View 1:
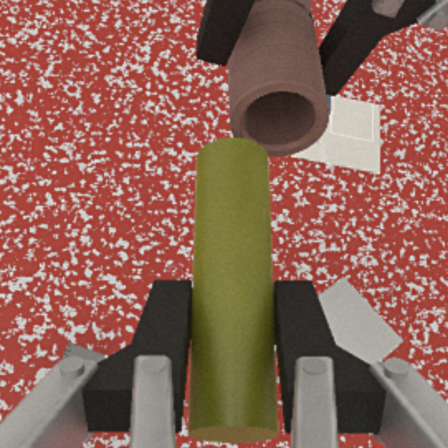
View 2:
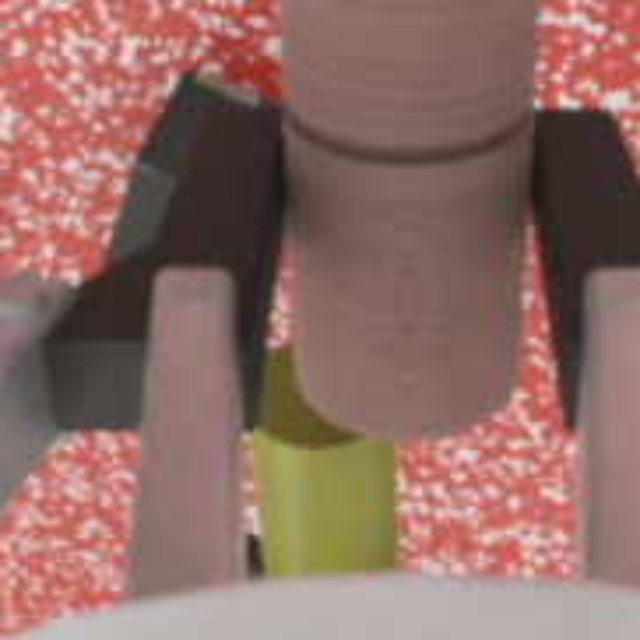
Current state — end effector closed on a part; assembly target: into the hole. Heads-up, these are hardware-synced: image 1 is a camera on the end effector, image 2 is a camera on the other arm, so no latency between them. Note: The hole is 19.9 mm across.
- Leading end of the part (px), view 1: x=232, y=160
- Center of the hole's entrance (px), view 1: x=279, y=122
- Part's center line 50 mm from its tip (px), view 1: x=232, y=337
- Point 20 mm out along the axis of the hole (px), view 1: x=284, y=178
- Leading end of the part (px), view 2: x=320, y=389
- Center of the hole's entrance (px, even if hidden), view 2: x=408, y=361
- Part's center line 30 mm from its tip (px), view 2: x=329, y=537
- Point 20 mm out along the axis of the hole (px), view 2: x=407, y=486
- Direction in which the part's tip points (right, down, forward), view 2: [-0.01, -0.84, -0.54]
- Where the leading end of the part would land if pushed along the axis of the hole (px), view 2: x=317, y=323
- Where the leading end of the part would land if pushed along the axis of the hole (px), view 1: x=231, y=132
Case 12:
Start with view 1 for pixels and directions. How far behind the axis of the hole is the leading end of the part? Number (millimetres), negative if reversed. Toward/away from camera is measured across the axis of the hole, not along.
2.1
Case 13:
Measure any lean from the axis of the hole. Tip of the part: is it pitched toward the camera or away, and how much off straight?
Toward, 6°
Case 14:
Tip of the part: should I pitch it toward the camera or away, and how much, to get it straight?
Away, 6°
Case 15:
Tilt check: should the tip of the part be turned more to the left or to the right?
left
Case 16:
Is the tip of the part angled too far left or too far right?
Too far right
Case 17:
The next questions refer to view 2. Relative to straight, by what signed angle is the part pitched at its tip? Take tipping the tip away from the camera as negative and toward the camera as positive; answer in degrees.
+6°
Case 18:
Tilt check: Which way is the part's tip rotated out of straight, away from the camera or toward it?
The tip is rotated 6° toward the camera.
